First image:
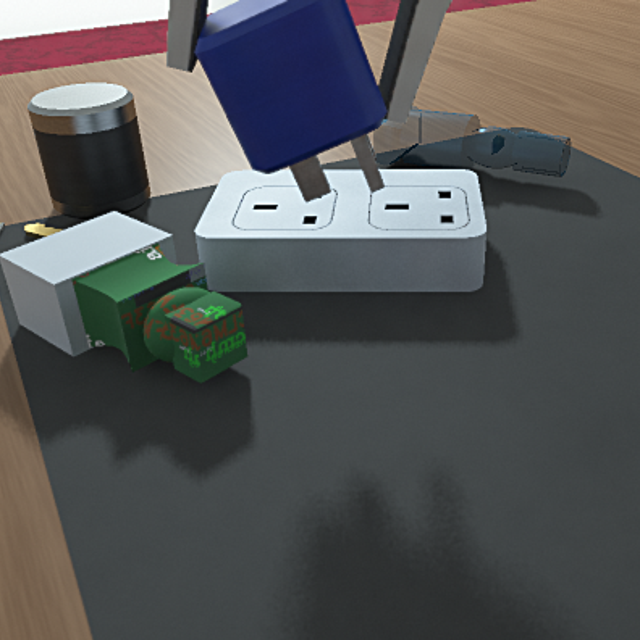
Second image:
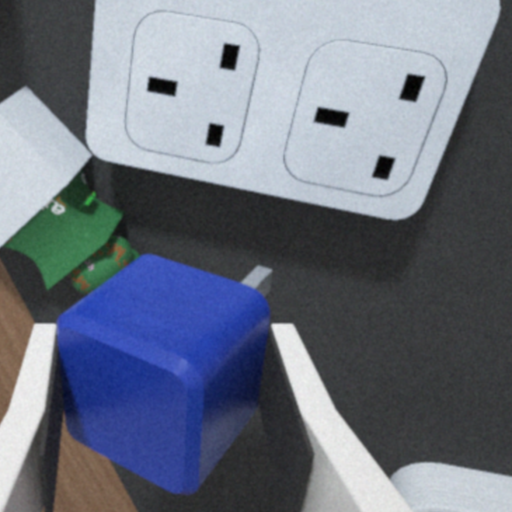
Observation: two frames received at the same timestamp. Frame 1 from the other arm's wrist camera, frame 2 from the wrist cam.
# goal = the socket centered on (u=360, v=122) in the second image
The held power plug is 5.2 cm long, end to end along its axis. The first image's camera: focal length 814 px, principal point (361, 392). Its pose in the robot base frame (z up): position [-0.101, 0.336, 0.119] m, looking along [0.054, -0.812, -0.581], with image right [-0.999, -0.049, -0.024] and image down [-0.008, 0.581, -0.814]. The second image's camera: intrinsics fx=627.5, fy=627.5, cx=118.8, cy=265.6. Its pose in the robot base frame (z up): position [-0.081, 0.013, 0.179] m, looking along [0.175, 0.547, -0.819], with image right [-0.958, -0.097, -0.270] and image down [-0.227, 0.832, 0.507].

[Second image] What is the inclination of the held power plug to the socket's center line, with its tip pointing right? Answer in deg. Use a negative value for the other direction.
20
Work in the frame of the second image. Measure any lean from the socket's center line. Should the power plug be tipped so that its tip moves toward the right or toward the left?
Its tip should move toward the left.
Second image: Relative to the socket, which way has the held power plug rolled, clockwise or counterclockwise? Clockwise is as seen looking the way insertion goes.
counterclockwise
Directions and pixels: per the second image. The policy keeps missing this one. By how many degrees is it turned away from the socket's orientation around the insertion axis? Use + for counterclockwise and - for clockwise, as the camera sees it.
8°
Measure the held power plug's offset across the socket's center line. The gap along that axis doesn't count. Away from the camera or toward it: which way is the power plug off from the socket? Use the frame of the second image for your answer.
away
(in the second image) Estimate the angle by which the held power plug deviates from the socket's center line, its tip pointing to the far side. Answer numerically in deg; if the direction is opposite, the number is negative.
1
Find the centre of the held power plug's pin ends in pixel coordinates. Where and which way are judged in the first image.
(342, 185)
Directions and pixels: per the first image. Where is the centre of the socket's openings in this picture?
(418, 206)
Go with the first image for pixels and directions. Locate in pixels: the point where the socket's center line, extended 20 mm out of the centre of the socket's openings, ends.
(419, 150)
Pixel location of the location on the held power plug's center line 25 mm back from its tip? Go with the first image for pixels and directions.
(307, 103)
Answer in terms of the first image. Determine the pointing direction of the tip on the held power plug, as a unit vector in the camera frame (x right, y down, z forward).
[0.37, 0.75, 0.55]
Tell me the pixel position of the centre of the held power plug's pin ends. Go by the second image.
(229, 301)
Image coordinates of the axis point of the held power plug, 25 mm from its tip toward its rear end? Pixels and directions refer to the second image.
(183, 347)
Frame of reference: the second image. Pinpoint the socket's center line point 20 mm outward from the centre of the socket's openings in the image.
(363, 149)
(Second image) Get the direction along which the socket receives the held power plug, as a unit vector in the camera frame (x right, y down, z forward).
[0.27, -0.51, 0.82]
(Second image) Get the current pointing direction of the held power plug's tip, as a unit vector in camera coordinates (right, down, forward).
[0.58, -0.42, 0.69]
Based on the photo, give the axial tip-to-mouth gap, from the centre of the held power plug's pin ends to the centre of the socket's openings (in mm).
26
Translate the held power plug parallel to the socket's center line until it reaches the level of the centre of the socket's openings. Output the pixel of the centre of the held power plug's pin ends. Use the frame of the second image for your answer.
(240, 254)
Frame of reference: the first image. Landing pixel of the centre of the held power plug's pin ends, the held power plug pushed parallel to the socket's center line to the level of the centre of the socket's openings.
(346, 268)
